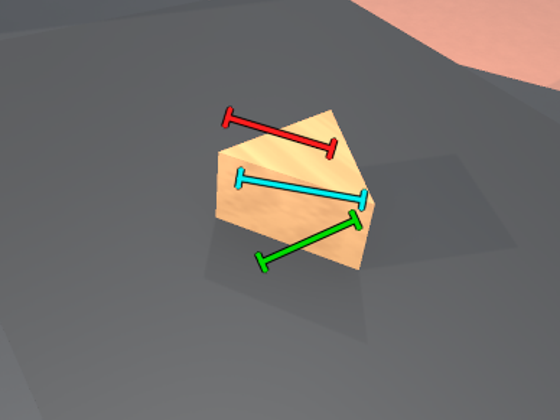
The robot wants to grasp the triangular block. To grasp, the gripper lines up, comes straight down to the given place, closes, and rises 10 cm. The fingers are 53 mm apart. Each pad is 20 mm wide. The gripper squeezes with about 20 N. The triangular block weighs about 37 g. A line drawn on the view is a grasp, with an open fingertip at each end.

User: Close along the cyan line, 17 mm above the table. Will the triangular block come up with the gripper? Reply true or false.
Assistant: false
